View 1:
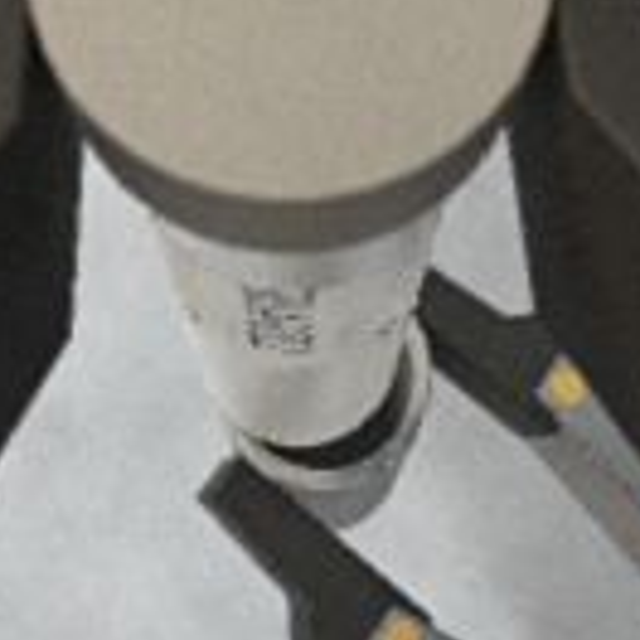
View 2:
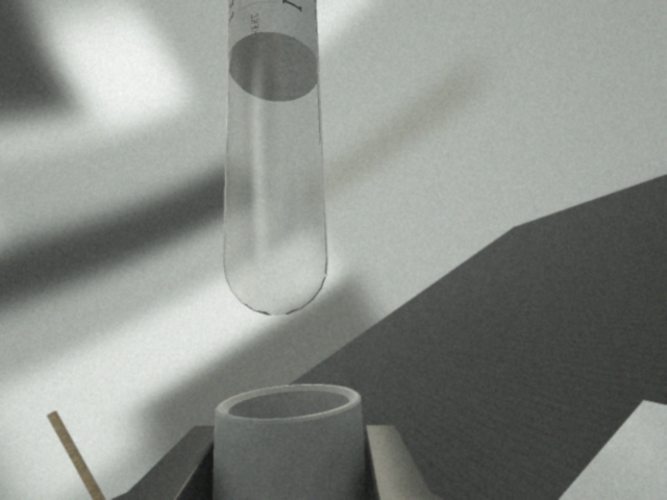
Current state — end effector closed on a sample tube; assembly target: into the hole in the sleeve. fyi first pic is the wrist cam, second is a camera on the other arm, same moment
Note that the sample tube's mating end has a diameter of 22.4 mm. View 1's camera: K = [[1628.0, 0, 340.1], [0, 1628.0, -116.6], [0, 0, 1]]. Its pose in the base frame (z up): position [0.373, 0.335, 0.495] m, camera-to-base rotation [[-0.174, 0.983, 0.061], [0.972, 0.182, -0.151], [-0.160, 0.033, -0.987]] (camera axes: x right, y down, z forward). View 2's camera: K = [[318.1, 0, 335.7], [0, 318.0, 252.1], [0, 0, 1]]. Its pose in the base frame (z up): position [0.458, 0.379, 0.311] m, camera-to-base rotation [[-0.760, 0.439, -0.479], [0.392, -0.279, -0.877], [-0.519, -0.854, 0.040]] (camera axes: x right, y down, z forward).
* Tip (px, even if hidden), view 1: (299, 358)
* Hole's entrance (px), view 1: (323, 373)
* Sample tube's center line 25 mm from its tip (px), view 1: (298, 315)
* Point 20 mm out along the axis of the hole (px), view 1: (325, 344)
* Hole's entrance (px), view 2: (290, 398)
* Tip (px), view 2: (277, 314)
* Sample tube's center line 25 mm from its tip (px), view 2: (276, 203)
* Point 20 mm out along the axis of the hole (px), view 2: (288, 296)
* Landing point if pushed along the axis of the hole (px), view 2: (278, 397)
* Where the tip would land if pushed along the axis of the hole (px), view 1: (299, 381)
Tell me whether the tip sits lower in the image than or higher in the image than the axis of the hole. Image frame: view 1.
Lower
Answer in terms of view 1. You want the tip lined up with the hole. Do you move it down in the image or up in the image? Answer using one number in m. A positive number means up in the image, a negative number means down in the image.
0.001
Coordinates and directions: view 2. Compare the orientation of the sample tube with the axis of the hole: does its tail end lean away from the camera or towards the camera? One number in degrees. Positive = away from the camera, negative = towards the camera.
0
